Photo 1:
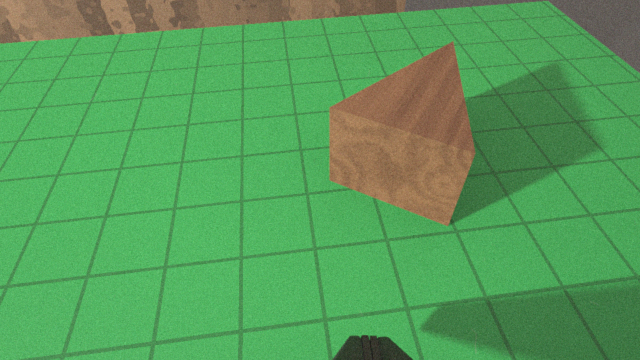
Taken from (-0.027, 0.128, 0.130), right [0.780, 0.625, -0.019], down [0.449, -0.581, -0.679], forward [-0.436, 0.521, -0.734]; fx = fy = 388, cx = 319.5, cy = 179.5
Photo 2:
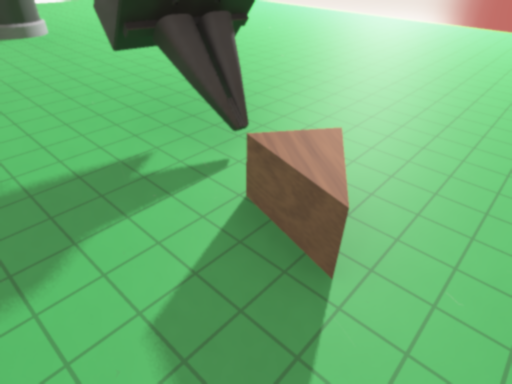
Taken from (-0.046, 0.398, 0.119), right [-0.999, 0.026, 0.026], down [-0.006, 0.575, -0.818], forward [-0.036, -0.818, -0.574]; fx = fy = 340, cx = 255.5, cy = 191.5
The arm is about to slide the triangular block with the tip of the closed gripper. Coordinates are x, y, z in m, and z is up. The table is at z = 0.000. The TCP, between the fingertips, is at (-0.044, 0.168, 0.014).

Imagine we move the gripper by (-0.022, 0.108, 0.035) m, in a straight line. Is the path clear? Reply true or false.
false
